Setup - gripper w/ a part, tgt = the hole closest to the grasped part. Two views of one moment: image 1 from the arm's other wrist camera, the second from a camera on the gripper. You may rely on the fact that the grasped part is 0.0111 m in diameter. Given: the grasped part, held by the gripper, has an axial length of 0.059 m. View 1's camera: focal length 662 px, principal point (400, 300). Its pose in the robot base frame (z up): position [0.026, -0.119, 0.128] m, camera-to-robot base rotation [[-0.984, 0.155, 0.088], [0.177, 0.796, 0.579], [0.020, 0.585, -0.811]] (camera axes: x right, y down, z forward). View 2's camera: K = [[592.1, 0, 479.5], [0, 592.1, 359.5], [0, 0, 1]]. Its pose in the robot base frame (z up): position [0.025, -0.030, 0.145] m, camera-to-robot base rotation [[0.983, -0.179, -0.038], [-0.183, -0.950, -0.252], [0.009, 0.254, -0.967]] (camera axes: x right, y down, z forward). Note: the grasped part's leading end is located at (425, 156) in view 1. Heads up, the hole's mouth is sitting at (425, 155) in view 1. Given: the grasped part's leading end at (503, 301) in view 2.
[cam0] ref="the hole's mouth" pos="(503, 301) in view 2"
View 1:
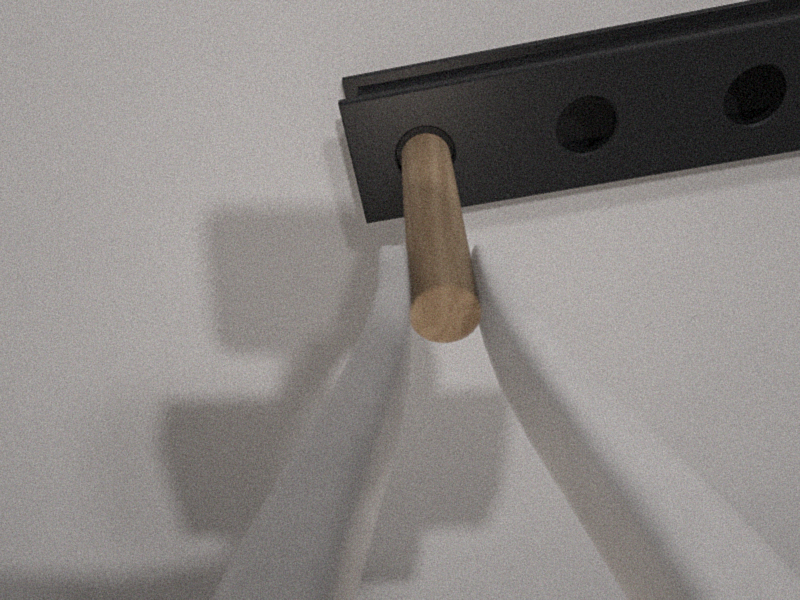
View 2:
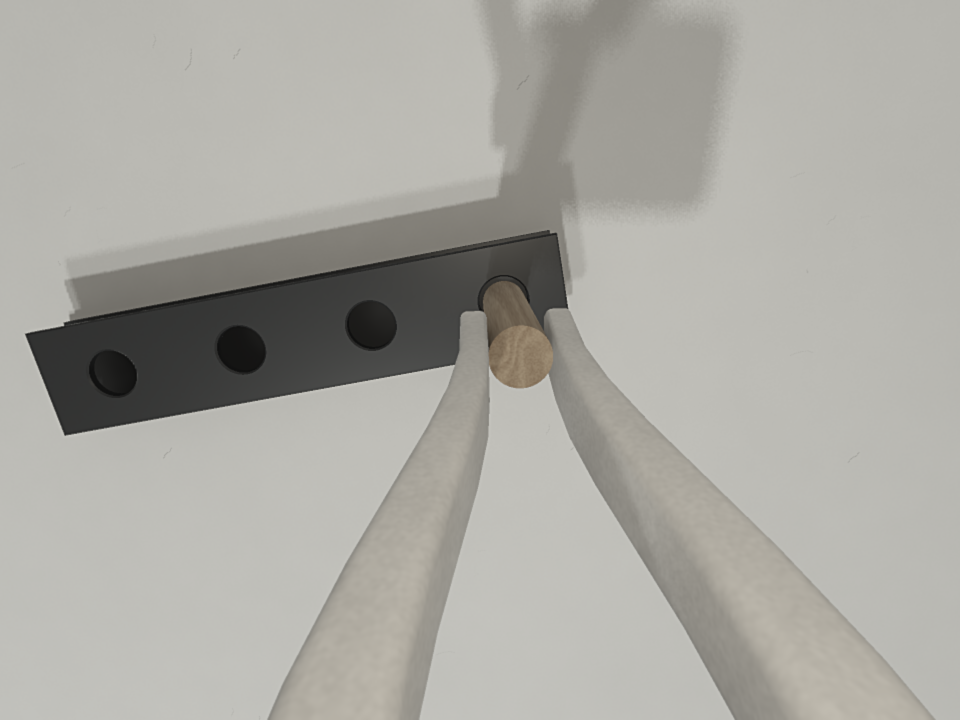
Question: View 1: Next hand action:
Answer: It's lined up and straight, so slide it straight in.
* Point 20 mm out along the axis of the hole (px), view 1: (430, 195)
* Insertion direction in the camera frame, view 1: [-0.02, -0.59, 0.81]
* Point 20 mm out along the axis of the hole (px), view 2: (507, 314)
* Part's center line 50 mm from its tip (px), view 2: (516, 344)
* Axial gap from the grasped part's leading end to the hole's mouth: 1.0 mm
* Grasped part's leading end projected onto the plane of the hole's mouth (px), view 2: (503, 301)
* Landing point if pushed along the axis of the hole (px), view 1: (425, 155)
